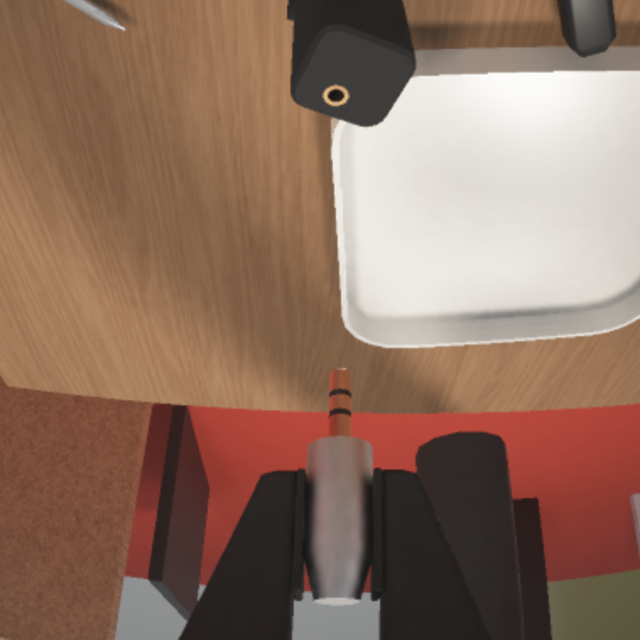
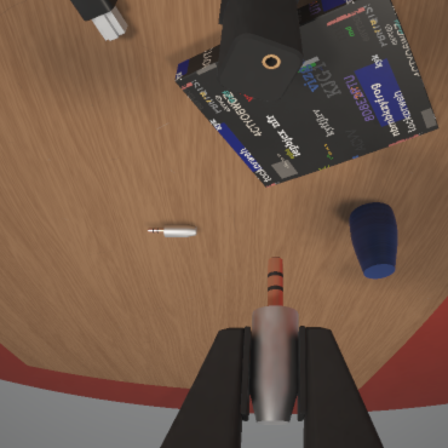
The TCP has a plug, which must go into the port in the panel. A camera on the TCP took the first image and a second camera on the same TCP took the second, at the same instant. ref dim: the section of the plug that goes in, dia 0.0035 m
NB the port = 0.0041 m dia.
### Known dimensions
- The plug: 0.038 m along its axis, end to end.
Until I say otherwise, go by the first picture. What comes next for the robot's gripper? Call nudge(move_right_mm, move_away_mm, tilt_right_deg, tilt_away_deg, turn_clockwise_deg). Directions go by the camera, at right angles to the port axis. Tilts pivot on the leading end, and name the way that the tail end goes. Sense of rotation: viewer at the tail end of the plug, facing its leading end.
nudge(0.2, -0.2, 0, 0, 0)
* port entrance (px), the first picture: (336,95)
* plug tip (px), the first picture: (340,371)
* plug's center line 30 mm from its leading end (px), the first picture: (338,547)
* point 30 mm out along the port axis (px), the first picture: (338,182)
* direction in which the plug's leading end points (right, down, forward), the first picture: [0.07, -0.69, 0.72]
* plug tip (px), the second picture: (275,258)
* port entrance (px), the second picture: (271,61)
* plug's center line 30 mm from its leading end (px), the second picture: (273,384)
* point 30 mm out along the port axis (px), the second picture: (273,124)
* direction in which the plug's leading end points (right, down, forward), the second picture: [0.07, -0.70, 0.71]
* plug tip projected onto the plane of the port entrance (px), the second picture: (271,61)
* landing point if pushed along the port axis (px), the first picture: (335,96)
